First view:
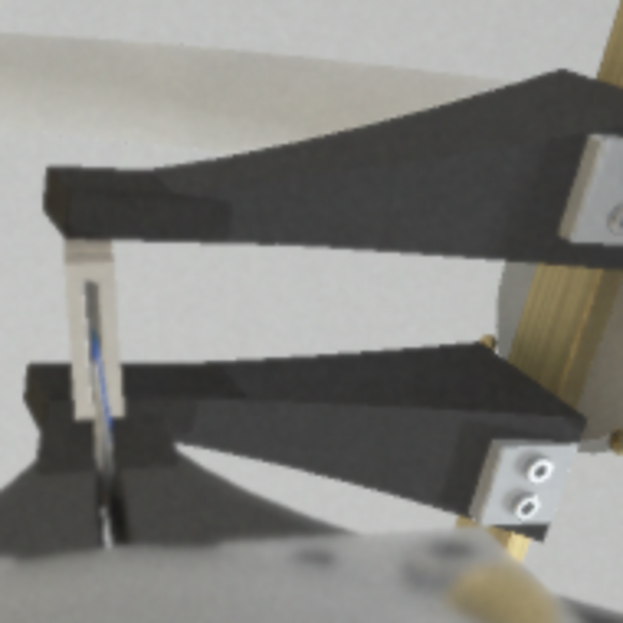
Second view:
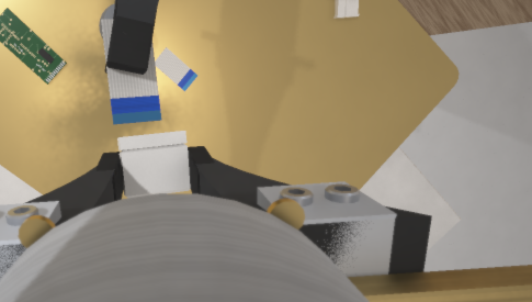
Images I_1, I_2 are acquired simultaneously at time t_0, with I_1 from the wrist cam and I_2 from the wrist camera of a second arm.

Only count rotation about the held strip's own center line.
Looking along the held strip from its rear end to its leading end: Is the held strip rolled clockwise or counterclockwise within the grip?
Counterclockwise
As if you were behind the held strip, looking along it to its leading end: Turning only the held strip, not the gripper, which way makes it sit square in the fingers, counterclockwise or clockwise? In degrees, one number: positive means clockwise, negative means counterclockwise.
+5.3
